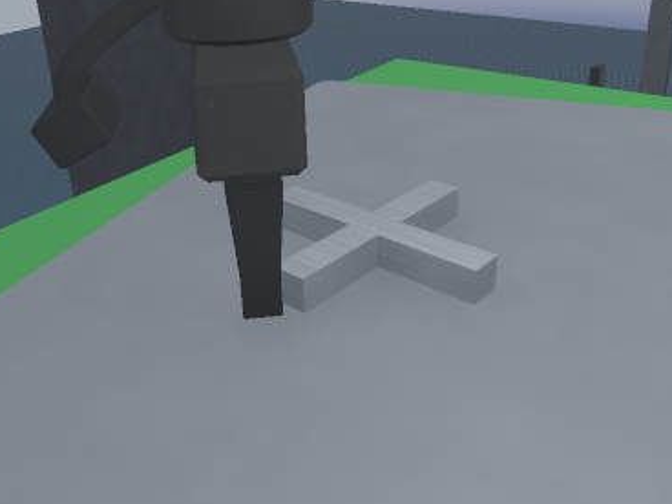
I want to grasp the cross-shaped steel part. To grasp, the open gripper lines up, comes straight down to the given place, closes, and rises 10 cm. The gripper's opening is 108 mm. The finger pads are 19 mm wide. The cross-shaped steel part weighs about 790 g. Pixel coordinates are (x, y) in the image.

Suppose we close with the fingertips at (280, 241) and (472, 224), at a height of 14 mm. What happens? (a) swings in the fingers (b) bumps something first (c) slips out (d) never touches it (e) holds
e
